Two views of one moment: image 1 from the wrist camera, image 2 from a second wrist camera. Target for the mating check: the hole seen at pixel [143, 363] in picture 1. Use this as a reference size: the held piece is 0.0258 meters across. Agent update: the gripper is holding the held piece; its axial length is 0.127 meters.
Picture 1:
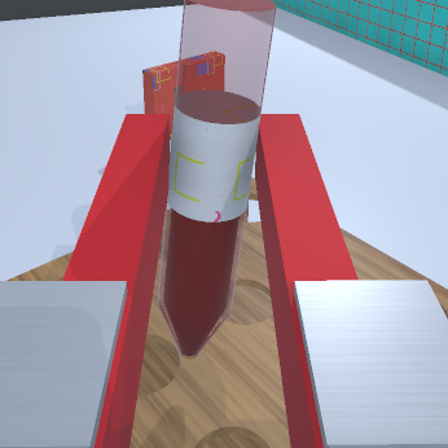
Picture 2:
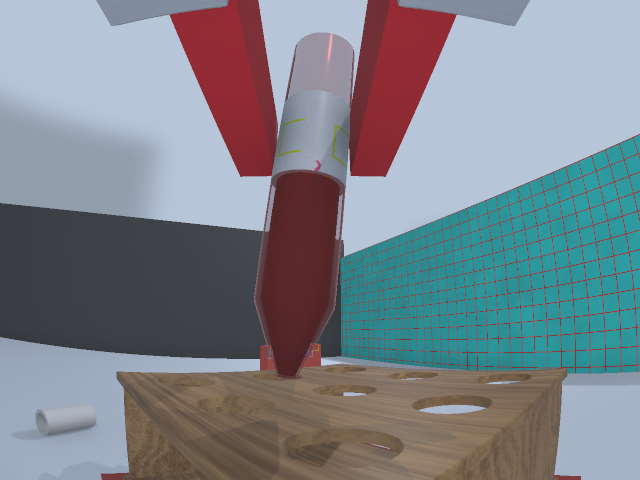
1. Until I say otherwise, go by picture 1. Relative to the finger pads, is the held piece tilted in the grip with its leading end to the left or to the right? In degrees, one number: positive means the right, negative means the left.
-6
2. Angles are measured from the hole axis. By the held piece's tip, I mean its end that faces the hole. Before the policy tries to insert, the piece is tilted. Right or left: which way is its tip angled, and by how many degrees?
Left, 6 degrees
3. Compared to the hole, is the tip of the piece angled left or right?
Left.
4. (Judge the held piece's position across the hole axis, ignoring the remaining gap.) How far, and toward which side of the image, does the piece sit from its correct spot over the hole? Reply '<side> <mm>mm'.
right 17mm
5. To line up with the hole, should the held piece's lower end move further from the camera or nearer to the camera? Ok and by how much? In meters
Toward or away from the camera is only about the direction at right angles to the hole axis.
0.007 m further
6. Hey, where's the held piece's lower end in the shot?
(189, 351)
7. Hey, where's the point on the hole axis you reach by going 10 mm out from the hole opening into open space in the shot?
(142, 342)
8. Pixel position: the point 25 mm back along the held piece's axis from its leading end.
(195, 295)
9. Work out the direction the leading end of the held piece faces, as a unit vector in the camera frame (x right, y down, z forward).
[-0.11, 0.93, 0.34]
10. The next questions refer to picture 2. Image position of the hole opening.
(235, 404)
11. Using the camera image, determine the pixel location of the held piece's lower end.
(286, 376)
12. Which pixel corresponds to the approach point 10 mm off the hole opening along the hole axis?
(235, 376)
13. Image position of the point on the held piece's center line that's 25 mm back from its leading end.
(294, 299)
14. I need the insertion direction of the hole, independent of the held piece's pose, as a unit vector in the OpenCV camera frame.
[0.00, 0.97, -0.24]
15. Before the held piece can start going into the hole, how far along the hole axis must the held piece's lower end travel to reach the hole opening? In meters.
0.011 m
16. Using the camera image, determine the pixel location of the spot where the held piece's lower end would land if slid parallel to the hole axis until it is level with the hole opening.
(286, 411)
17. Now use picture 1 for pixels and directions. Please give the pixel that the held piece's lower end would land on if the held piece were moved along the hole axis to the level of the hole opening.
(189, 375)
